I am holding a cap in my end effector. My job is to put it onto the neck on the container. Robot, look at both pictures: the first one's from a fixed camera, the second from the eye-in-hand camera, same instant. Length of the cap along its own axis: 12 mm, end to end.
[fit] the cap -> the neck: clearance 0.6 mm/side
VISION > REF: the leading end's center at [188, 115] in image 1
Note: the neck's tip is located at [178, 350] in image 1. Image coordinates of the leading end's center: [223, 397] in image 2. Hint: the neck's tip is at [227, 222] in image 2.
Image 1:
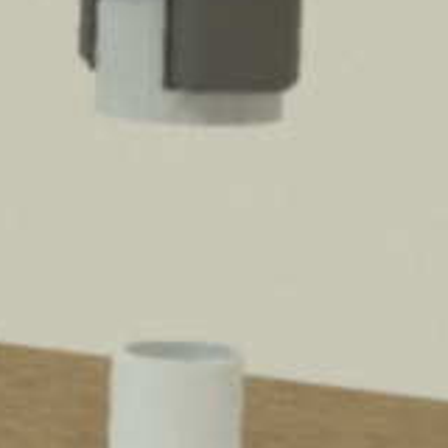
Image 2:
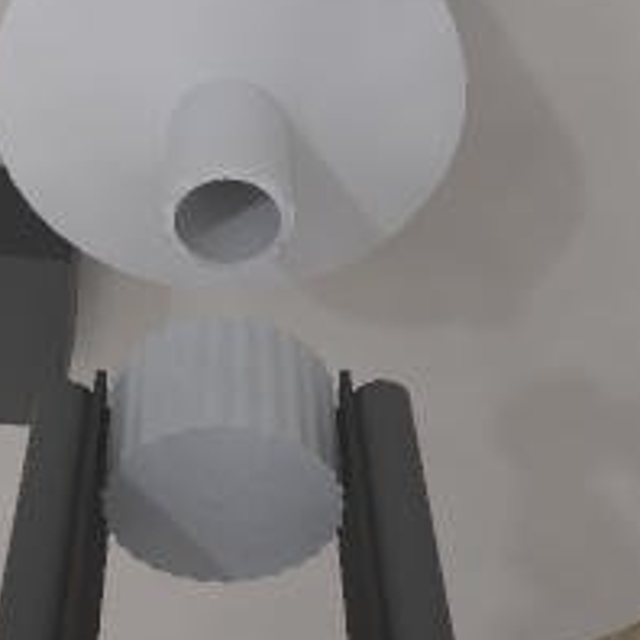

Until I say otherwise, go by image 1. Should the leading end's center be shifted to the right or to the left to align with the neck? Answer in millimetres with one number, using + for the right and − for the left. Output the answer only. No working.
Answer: -0.2
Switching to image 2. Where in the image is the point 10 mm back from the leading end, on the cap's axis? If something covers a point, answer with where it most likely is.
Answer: [223, 486]
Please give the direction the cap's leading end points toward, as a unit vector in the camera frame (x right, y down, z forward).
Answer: [0.00, -0.56, 0.83]
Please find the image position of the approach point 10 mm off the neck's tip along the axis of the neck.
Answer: [227, 282]
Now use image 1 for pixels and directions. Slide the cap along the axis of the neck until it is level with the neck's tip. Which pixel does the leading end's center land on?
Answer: [180, 351]
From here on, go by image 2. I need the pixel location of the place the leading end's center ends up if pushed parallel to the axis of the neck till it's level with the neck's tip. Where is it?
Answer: [223, 222]
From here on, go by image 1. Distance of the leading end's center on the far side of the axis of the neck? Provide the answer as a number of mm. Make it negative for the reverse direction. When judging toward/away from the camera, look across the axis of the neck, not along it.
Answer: -0.4
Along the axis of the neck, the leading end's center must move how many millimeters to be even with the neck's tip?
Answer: 25.6 mm
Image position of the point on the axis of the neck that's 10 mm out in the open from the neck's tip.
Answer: [181, 259]
